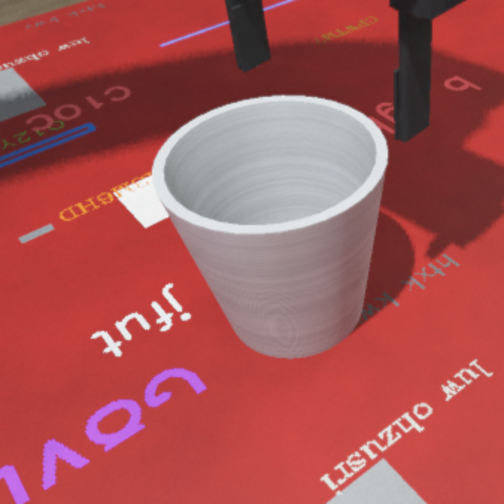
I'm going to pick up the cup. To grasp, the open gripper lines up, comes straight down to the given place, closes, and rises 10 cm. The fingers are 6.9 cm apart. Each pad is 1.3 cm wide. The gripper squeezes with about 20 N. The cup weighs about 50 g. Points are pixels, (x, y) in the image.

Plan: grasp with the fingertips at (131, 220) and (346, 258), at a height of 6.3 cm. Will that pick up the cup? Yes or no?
No
